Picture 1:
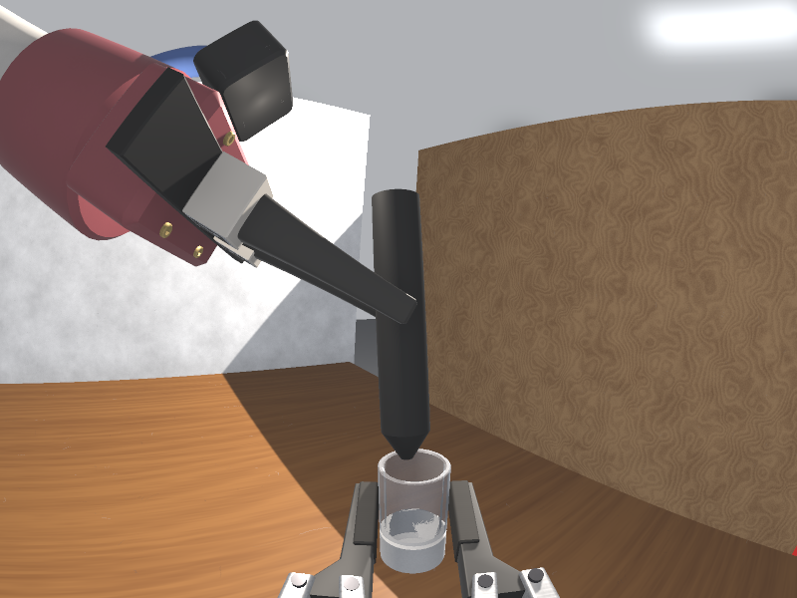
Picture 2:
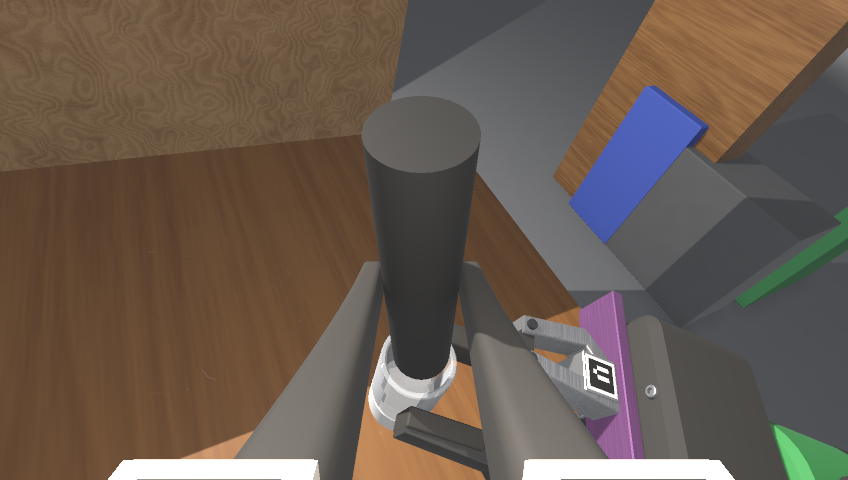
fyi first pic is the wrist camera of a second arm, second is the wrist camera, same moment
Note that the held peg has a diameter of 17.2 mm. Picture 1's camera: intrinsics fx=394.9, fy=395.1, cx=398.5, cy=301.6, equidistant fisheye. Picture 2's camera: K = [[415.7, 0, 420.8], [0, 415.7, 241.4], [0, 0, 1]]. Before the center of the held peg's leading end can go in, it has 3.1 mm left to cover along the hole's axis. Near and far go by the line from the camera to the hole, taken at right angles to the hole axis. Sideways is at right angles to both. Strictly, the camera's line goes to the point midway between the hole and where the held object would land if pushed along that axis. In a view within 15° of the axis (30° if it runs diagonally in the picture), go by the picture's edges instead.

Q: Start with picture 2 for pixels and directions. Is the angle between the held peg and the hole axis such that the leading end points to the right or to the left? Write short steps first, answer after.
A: Leading end at (421, 363)
50 mm back along its center line: (421, 283)
If it were straight, that would be at (463, 284)
The difference has a component of 37.2 px to the left
At about 4.42 px/mm, that's 37.2 / 4.42 = 8.4 mm
Its tail end leans asin(8.4 / 50) = 10° that way, so its leading end points to the right
So: Right
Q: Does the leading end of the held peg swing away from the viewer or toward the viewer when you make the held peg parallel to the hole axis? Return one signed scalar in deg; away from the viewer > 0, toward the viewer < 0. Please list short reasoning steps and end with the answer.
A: Leading end at (421, 363)
50 mm back along its center line: (421, 283)
If it were straight, that would be at (463, 284)
The difference has a component of 16.6 px toward the viewer
At about 3.65 px/mm, that's 16.6 / 3.65 = 4.5 mm
Its tail end leans asin(4.5 / 50) = 5° that way, so its leading end points away from the viewer
So: -5
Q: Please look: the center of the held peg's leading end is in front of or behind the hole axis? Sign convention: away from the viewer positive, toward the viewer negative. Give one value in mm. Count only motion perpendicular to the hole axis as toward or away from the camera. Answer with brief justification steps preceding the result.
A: Picture 2: leading end at (421, 363), hole at (419, 359)
Picture 1: leading end at (406, 458), hole at (414, 464)
Let g be the gap along the axis, d the offset away from picture 2's camera, and s the offset to the right in picture 2
s ≈ 1.2 mm
In picture 2 it looks -1.0 mm out along the axis: 0.4 g + 0.91 d - 0.01 s = -1.0
In picture 1 it looks 2.4 mm out along the axis: 0.86 g - 0.11 d - 0.49 s = 2.4
Solving: g = 3.2 mm, d = -2.5 mm
So: -2.5
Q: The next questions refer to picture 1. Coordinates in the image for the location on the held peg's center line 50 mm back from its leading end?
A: (400, 316)
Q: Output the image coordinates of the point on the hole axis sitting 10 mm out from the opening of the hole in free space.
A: (414, 440)
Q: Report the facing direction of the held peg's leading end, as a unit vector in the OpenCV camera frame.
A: [0.04, 1.00, -0.07]
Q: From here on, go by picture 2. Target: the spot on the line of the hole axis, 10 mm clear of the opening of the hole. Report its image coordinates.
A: (425, 347)
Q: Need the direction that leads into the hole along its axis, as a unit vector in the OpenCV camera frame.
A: [-0.19, 0.59, 0.78]
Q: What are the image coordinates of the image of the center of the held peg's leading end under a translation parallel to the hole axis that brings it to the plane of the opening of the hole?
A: (419, 367)
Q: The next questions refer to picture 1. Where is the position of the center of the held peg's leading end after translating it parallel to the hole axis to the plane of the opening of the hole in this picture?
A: (406, 465)
